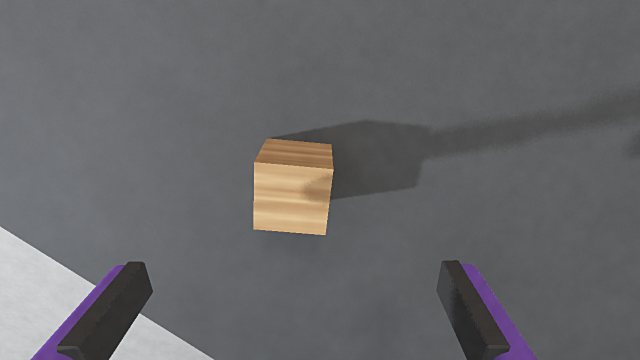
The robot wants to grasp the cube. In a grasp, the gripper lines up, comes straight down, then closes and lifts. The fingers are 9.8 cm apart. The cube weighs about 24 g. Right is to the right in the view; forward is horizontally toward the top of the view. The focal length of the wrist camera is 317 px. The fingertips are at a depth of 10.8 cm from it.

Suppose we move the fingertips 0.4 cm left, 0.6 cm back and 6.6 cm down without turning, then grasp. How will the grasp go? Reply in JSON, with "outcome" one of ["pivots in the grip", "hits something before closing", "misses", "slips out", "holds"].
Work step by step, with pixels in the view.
Open fingertips: (204, 200) and (387, 199)
Their height above the table: 1.0 cm
Way in: clear.
The fingers overlap it by 2.4 cm from their tips.
Width at the pads: 3.4 cm
Once gripped, the pads press on it head-on.
Weight: about 24 g
Center of mass: (294, 184), 1.4 cm horizontally from the middle of where it's gripped
The pads can hold that.
Answer: {"outcome": "holds"}

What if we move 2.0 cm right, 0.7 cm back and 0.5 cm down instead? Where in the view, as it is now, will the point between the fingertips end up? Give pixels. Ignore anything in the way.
(349, 281)

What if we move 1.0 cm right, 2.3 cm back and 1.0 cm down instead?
(323, 303)
